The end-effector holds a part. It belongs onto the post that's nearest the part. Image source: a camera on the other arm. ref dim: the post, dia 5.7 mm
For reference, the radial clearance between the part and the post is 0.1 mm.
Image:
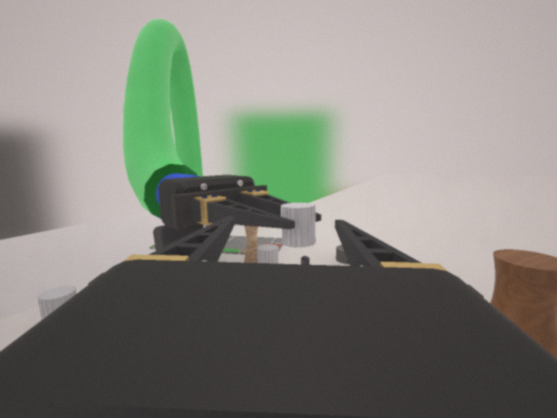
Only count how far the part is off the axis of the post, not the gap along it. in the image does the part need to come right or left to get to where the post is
right

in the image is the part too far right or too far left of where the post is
too far left

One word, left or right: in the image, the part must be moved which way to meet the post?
right
